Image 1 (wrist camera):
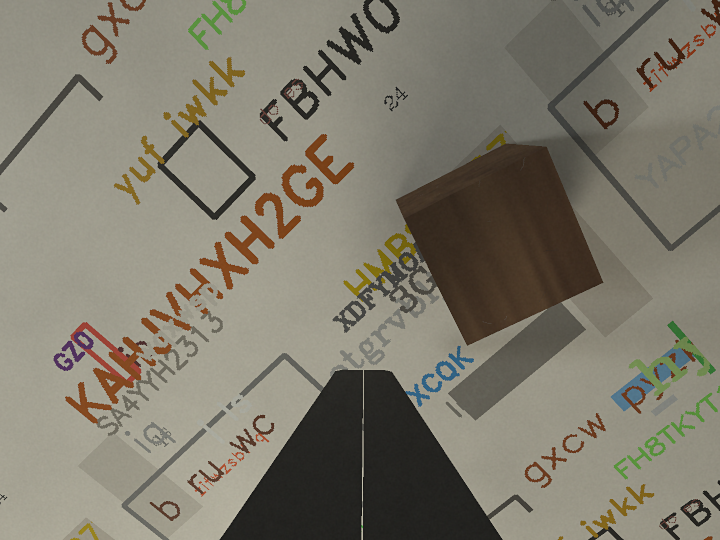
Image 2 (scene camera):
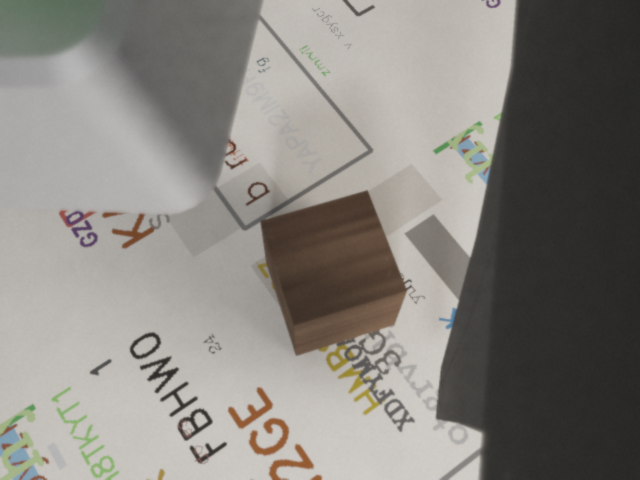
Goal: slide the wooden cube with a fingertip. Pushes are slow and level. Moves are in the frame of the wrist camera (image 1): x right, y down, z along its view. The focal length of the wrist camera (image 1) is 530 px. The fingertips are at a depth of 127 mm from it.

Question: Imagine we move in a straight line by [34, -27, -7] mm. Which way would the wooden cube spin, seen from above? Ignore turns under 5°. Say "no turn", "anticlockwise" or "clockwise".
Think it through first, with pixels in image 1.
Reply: The push goes from [363, 376] to [515, 264].
In image 1, it goes mostly right.
The center of mass is at [488, 236].
The push's line passes below the center of mass.
Pushing right, below the center of mass, turns it counterclockwise.
Answer: anticlockwise
